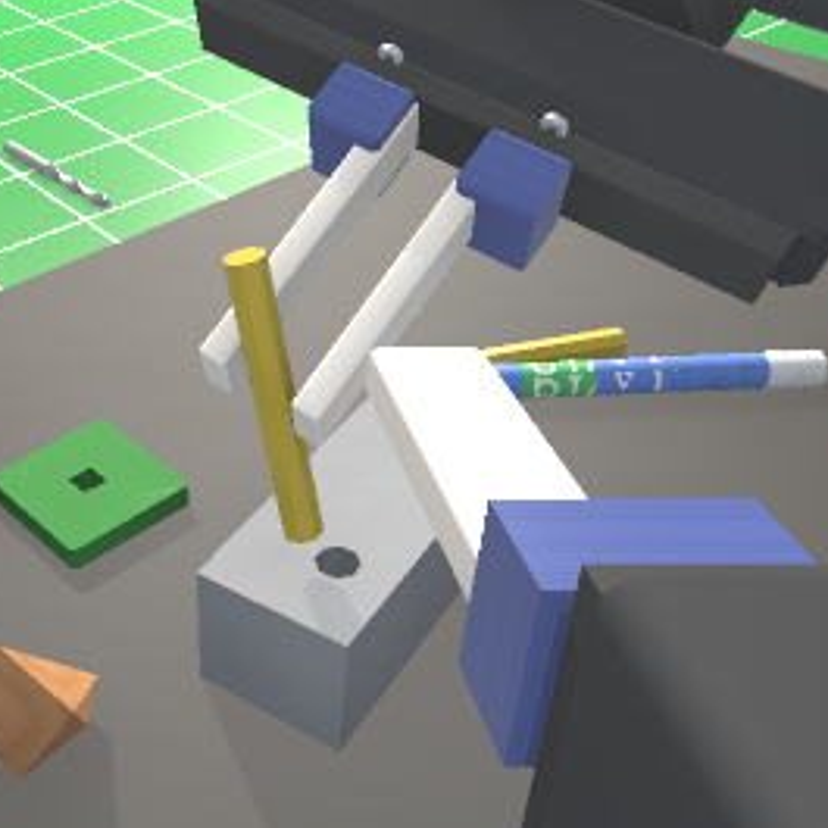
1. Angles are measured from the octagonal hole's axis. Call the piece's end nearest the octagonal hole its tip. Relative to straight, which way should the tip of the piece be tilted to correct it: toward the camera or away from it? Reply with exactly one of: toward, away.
away
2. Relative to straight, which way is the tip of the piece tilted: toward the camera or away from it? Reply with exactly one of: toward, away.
toward
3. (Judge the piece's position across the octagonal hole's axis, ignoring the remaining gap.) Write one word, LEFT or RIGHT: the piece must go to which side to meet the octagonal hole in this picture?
RIGHT
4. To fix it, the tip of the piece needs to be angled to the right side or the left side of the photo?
It needs to be angled to the left side.
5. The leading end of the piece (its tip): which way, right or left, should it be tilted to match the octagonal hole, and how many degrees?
Left, 12°
